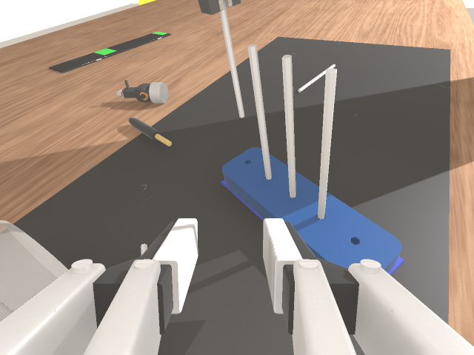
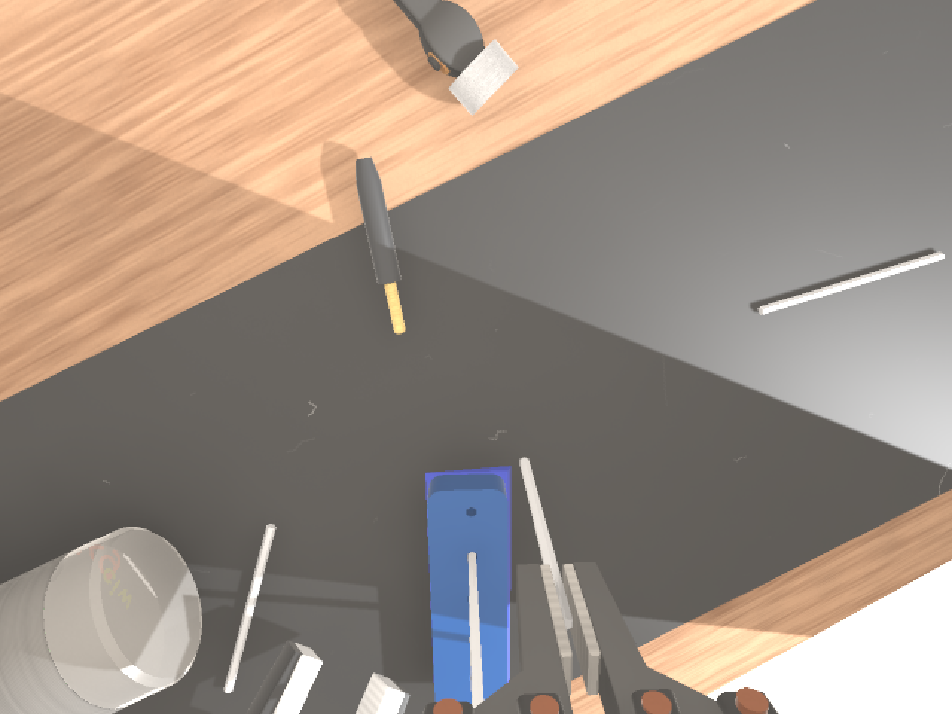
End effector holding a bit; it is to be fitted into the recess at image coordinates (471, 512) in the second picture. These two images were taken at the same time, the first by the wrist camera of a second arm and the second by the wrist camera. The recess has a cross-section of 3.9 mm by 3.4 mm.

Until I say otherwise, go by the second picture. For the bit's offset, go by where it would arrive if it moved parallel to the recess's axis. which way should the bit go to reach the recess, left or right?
left
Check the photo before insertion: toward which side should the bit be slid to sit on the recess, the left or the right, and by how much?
The left, 21 mm
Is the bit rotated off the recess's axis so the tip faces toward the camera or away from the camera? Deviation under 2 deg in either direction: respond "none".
none
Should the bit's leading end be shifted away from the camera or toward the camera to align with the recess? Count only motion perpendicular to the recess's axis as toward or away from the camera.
Away
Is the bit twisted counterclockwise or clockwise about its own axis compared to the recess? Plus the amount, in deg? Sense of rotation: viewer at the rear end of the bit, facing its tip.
Can't tell exactly from this view: probably between 23 deg clockwise and 19 deg counterclockwise. A closer look or another angle would help.
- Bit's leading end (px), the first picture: (242,116)
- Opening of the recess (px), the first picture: (248,161)
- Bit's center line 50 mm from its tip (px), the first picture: (227,36)
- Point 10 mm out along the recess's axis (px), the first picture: (245,149)
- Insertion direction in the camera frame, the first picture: [0.17, 0.69, 0.70]
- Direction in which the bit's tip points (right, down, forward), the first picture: [0.17, 0.69, 0.70]
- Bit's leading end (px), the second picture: (524,461)
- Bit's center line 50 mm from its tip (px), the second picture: (546,550)
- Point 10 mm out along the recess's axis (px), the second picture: (471,527)
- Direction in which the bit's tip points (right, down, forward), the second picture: [-0.02, -0.27, 0.96]
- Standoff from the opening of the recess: 12 mm
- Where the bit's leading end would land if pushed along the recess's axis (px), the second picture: (520,446)
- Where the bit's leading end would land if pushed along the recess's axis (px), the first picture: (244,131)
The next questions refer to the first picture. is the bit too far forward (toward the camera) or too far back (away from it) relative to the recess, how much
too far back, 31 mm
